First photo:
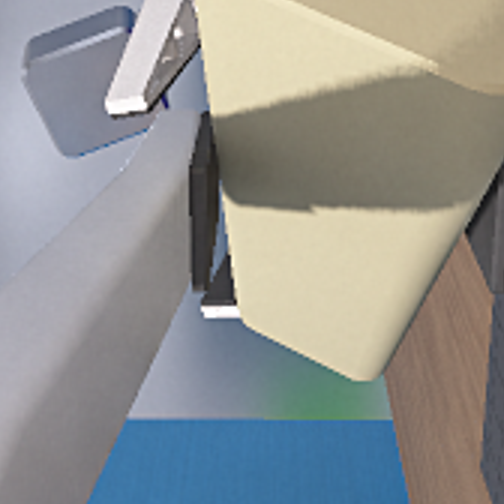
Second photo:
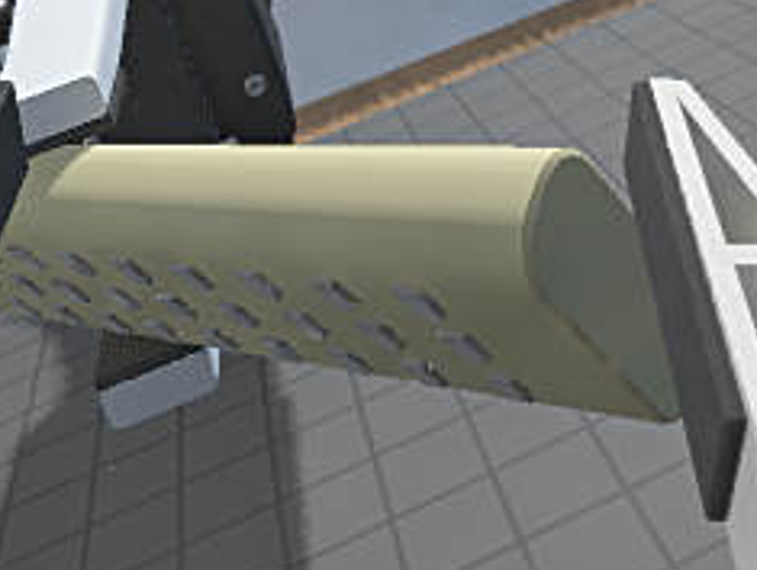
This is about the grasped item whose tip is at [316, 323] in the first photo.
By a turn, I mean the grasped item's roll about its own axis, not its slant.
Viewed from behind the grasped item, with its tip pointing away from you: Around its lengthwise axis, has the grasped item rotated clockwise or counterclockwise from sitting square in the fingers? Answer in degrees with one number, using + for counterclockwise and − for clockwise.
-26
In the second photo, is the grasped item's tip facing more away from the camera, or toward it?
toward
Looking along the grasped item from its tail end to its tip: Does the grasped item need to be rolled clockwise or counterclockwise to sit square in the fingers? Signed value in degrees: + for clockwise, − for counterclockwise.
-26
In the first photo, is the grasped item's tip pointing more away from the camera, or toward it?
away
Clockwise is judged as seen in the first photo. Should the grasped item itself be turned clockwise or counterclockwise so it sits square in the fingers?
counterclockwise
